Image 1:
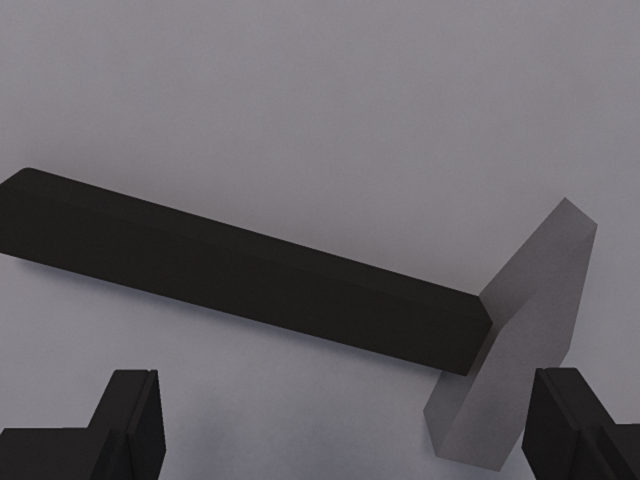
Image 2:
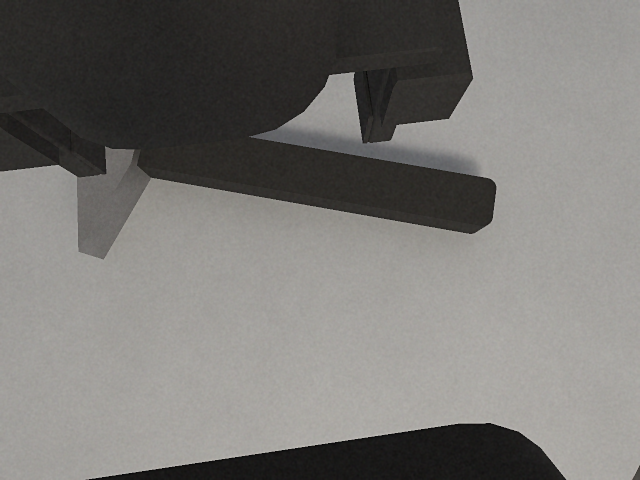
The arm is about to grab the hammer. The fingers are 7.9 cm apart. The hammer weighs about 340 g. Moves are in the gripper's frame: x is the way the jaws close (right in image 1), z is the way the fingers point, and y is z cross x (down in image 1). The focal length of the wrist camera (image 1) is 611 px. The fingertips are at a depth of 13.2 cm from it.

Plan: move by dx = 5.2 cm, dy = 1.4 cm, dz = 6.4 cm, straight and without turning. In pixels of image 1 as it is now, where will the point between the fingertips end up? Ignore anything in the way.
(492, 314)

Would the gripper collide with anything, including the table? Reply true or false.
true

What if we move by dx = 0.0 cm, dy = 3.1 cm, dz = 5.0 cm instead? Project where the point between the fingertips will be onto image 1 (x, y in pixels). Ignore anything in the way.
(332, 385)
